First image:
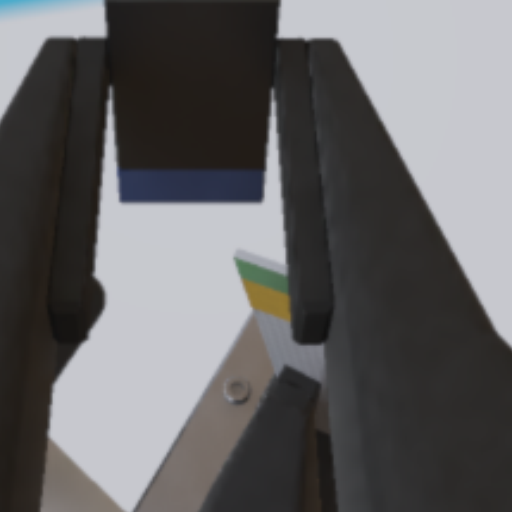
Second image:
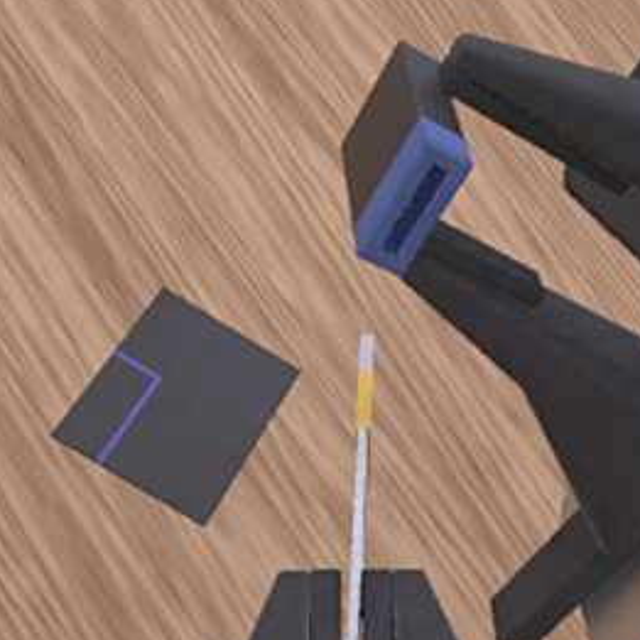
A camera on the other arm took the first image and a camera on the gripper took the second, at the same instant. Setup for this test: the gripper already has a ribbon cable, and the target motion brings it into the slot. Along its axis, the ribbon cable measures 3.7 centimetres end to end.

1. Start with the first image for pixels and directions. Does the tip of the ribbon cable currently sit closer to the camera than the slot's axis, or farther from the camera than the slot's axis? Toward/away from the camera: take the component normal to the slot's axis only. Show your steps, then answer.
The first image: tip at (271, 265), slot at (191, 183)
The second image: tip at (367, 370), slot at (413, 213)
Let g be the gap along the axis, d the offset away from the first image's camera, and s the offset to the right in the first image
s ≈ 8.2 mm
In the first image it looks 8.4 mm out along the axis: 0.63 g - 0.77 d + 0.06 s = 8.4
In the second image it looks -7.0 mm across the axis (right is positive): -0.76 d - 0.64 s = -7.0
Solving: g = 15.4 mm, d = 2.3 mm
Answer: farther

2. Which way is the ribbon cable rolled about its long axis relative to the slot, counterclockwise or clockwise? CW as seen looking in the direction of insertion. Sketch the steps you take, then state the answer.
Across its tip, its midline runs from (235, 252) to (310, 278)
Matched to the slot, that would run from (230, 270) to (314, 259)
So it's rolled about 30° counterclockwise
Answer: counterclockwise

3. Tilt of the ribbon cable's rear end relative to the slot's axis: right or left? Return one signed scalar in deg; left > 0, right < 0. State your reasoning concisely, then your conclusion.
Tip at (271, 265)
30 mm back along its center line: (314, 401)
If it were straight, that would be at (257, 404)
The difference has a component of 56.5 px right
At about 8.07 px/mm, that's 56.5 / 8.07 = 7.0 mm
Its rear end leans asin(7.0 / 30) = 13° that way, so its tip points left
Answer: -13

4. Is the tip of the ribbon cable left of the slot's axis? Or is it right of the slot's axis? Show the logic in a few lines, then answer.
Tip at (271, 265), slot at (191, 183)
Gap along the axis ≈ 15.2 mm
Pushed straight in, it lands at (281, 170)
Its miss has a component of 89.5 px right
Scale that way ≈ 10.86 px/mm
Offset = 89.5 / 10.86 = 8.2 mm
Answer: right

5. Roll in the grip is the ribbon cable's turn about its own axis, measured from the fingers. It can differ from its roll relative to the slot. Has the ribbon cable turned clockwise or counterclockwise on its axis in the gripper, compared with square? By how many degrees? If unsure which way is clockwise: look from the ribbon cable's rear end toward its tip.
0 deg
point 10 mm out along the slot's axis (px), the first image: (191, 247)
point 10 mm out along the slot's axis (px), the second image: (426, 270)
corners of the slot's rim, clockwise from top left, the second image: (433, 165), (448, 174), (395, 257), (380, 250)
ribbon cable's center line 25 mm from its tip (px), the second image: (354, 622)
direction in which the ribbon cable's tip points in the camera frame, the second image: [0.05, -0.86, 0.51]
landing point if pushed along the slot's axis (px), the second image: (354, 278)
